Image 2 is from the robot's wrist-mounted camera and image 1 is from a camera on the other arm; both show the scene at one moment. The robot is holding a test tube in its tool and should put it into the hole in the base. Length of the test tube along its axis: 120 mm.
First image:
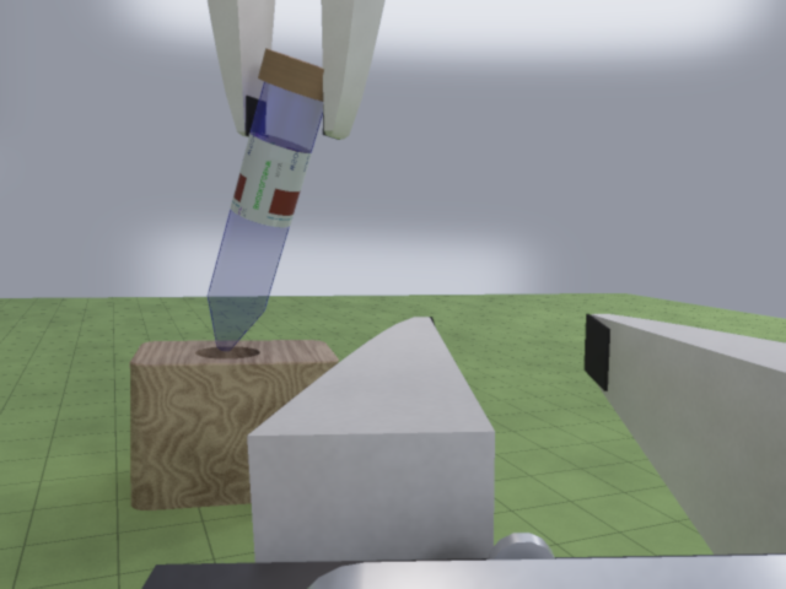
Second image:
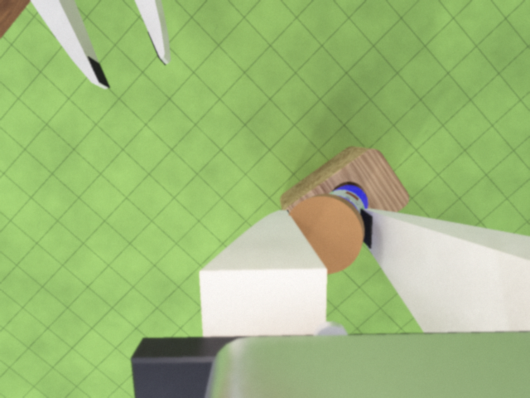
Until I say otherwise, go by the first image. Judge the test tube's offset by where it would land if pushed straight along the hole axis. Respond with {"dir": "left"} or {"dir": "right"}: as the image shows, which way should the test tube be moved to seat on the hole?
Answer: {"dir": "right"}

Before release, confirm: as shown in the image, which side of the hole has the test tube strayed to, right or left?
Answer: Left

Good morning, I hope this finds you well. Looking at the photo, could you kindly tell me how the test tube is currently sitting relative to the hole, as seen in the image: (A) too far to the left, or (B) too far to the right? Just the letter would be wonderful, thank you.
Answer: A

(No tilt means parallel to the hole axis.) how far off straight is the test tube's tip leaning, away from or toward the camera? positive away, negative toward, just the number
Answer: +15°

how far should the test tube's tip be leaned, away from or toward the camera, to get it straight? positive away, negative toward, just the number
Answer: -15°

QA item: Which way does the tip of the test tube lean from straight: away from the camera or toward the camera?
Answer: The tip leans 15° away from the camera.

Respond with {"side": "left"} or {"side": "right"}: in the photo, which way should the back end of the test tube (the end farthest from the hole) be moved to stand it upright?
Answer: {"side": "left"}
